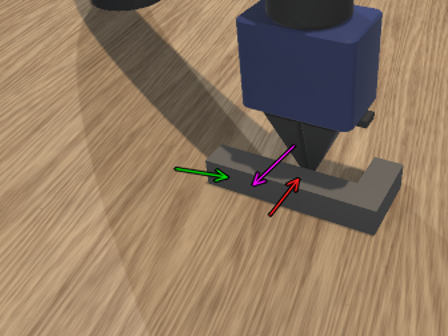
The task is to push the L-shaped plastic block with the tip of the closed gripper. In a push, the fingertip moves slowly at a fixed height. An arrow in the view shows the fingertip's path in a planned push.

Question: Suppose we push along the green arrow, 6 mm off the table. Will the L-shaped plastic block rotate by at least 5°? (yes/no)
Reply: no
